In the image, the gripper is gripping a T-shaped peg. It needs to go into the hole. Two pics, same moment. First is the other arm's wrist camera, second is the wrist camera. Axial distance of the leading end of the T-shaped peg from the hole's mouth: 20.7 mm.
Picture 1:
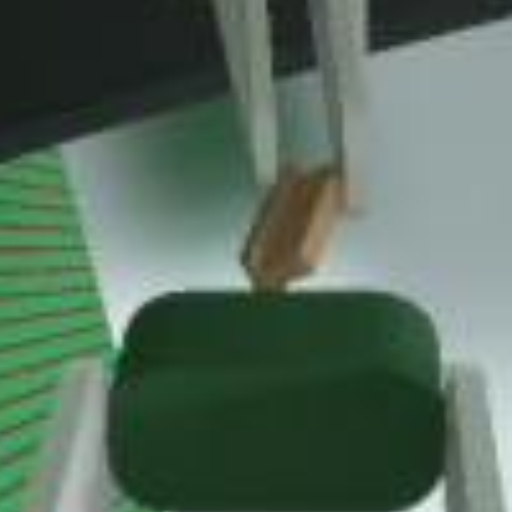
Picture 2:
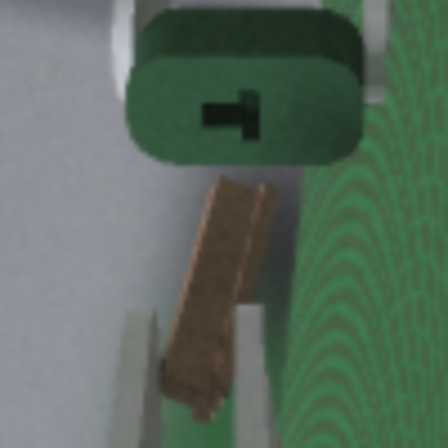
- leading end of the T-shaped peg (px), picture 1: [278, 274]
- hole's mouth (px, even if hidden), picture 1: [300, 366]
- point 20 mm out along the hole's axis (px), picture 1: [303, 277]
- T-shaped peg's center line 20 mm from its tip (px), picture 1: [301, 219]
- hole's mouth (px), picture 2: [230, 115]
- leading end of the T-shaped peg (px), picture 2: [241, 192]
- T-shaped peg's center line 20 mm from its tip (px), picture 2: [214, 296]
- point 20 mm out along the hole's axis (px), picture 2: [219, 189]
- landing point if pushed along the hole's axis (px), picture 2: [250, 114]
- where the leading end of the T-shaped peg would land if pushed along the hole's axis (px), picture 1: [272, 365]

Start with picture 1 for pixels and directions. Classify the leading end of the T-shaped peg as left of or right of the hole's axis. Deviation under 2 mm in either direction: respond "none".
left

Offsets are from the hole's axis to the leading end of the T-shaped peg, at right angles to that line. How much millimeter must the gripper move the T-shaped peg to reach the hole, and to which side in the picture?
3.1 mm to the right

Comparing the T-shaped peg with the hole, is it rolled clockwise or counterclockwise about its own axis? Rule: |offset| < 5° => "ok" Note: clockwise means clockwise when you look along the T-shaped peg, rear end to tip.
clockwise

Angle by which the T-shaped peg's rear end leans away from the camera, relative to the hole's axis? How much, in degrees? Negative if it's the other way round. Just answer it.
8

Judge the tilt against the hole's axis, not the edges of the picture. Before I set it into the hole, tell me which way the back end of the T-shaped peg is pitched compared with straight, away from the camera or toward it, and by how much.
Away from the camera by 8°
